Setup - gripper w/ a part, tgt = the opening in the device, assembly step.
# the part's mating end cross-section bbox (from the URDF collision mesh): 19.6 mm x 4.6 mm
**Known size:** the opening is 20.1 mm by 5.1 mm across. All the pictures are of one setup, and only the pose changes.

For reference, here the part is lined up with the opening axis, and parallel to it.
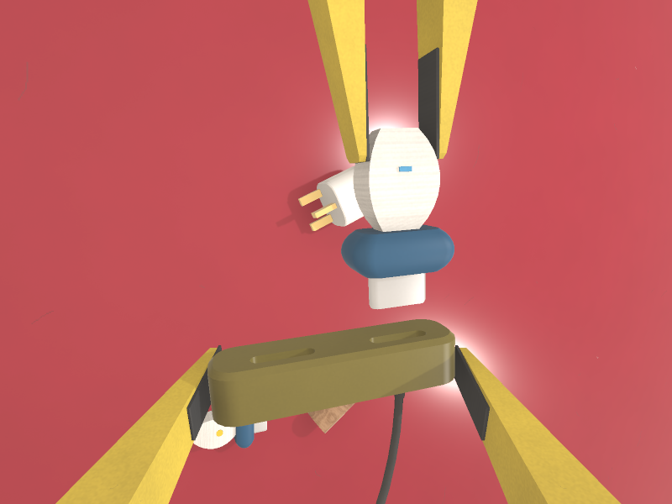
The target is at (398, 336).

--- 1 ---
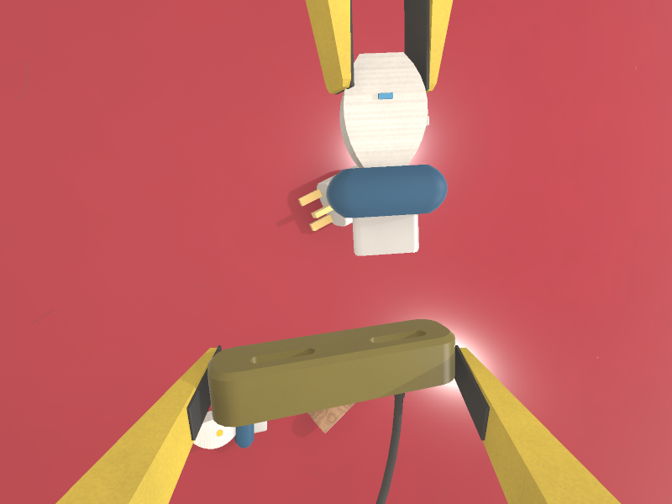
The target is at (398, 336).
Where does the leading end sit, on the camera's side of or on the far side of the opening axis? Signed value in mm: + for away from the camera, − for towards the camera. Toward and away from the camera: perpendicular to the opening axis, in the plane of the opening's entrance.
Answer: -8.5
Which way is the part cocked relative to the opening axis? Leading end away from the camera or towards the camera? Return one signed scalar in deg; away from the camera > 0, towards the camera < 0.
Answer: -2
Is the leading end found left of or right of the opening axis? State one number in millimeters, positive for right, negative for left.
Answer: -3.1
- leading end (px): (386, 253)

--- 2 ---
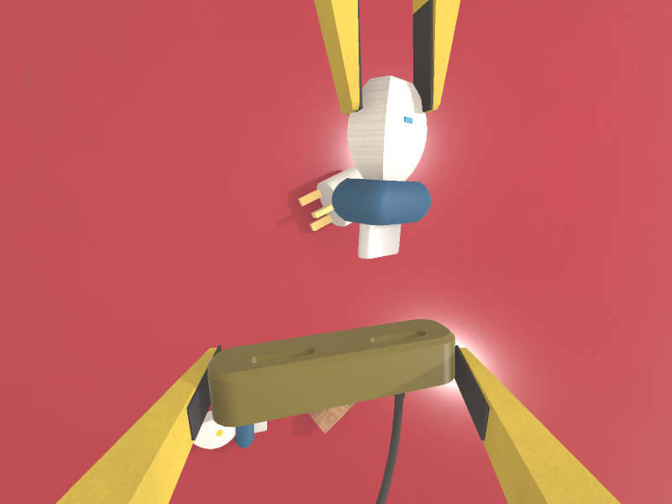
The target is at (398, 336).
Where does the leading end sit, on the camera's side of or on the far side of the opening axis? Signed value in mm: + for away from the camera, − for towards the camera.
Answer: 6.2
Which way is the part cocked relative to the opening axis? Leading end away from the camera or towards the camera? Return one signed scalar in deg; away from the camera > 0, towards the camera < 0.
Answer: 0
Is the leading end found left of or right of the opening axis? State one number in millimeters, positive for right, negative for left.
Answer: -5.8
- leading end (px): (378, 254)

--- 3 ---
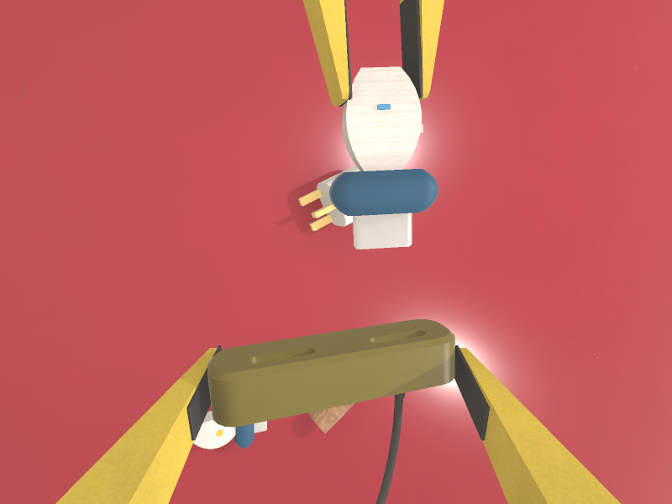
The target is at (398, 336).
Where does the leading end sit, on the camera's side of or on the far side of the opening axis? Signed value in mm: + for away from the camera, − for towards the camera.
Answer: 5.4
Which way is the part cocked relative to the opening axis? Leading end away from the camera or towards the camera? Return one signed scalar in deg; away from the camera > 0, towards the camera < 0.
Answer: 0
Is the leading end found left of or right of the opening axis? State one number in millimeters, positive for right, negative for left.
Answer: -4.4
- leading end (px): (383, 246)

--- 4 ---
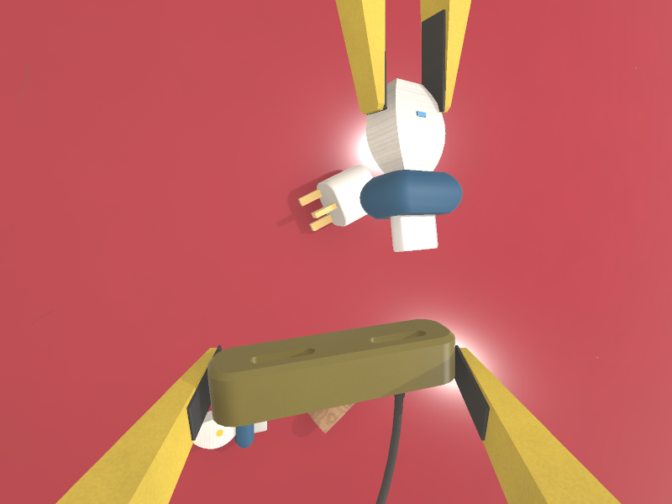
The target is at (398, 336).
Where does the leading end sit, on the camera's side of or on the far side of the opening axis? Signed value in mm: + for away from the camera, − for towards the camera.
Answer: 7.4
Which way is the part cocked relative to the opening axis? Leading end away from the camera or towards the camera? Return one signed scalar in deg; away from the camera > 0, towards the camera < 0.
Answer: -10
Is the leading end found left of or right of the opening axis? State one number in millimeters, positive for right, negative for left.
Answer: 6.4
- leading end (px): (416, 250)

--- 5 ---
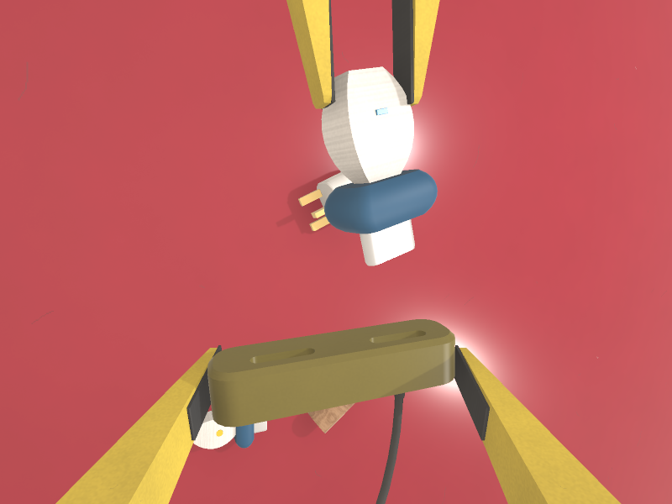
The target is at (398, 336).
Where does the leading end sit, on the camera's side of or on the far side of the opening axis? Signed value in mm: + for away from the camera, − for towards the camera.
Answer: -0.7
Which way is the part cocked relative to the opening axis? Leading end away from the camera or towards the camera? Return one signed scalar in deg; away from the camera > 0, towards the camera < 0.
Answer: 6
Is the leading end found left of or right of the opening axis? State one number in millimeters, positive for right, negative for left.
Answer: -1.7
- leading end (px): (391, 256)

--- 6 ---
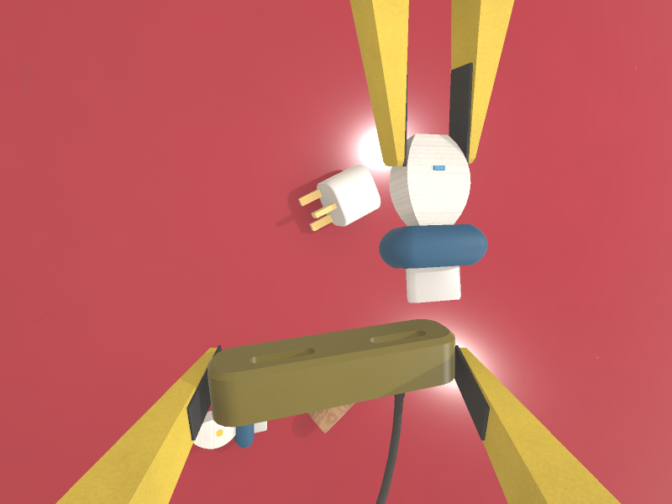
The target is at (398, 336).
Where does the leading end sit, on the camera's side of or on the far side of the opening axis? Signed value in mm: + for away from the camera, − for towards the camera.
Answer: 6.2
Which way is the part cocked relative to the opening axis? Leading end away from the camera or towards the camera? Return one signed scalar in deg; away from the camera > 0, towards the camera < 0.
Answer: -11
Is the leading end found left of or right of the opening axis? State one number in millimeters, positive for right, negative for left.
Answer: 12.1
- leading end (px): (434, 300)

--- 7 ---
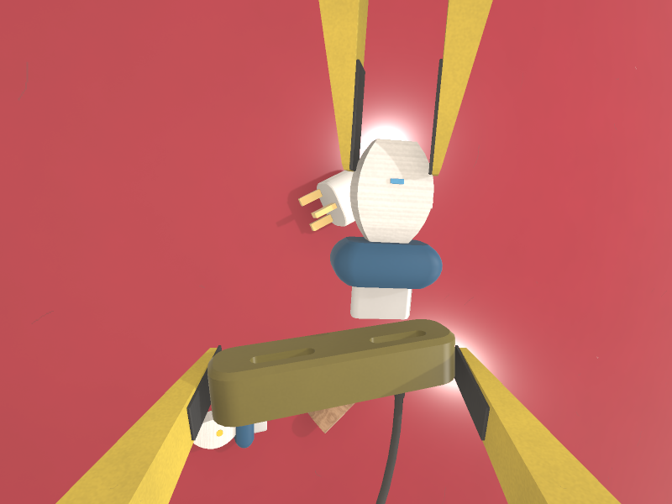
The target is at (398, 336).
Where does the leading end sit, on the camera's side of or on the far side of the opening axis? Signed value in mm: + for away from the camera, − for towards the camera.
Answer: -3.0
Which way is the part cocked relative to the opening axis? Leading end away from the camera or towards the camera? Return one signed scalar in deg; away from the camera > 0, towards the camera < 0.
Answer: -2
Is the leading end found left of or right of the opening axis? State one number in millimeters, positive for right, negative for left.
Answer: -5.9
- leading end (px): (379, 316)
